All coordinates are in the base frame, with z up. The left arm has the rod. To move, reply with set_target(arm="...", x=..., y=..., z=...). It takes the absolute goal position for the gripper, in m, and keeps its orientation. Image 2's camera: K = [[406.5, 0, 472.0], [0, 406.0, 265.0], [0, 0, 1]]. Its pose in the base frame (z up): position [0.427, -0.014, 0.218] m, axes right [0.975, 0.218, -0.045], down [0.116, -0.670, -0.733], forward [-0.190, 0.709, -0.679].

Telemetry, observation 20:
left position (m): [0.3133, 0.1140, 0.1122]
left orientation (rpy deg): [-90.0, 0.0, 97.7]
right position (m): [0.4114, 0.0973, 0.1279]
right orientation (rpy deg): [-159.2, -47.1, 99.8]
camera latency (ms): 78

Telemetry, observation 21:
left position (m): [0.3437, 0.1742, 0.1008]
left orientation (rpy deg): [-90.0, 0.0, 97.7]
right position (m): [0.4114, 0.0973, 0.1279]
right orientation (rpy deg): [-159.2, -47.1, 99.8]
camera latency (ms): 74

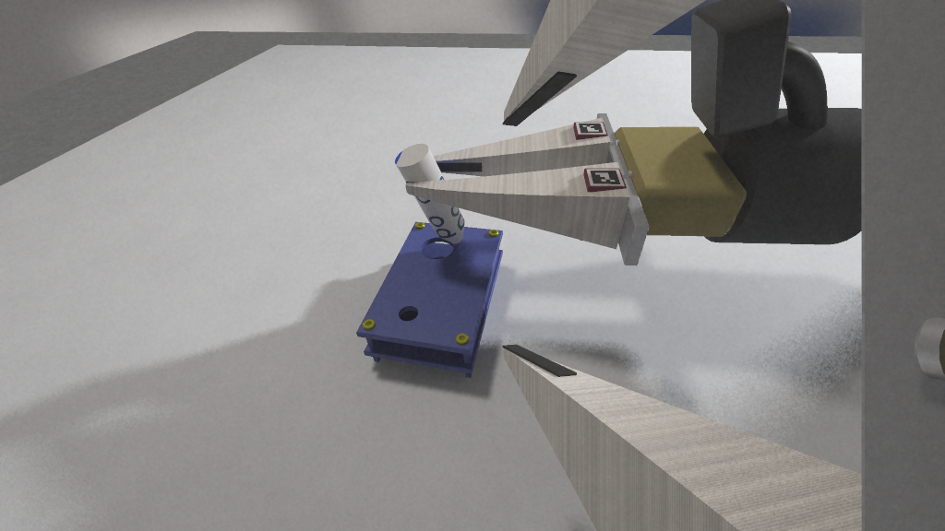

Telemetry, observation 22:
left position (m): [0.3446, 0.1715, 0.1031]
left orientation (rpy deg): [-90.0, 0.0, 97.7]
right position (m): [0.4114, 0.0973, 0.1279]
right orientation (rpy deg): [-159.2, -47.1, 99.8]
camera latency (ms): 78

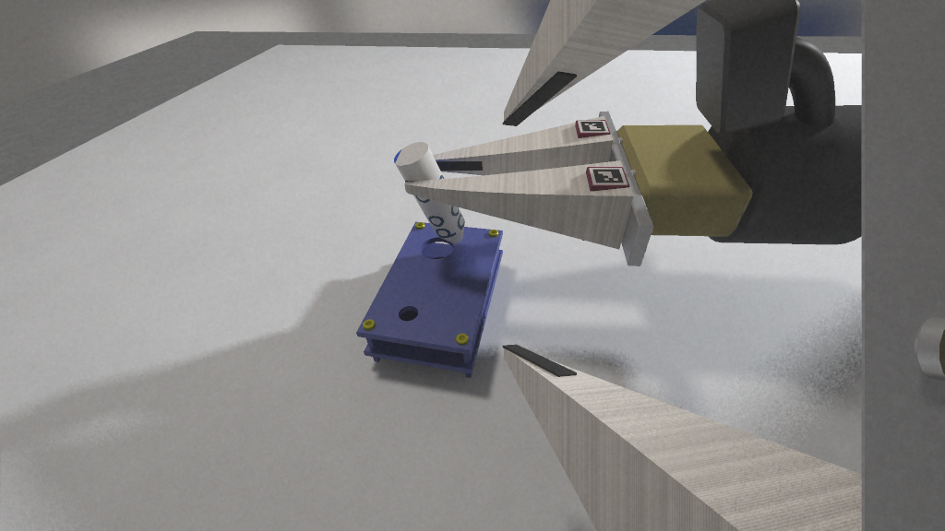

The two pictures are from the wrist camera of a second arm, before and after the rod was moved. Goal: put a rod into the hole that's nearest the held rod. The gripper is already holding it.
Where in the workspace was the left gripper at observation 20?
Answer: [0.3133, 0.1140, 0.1122]
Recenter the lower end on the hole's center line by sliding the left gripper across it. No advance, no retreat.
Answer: set_target(arm="left", x=0.3309, y=0.1701, z=0.1031)
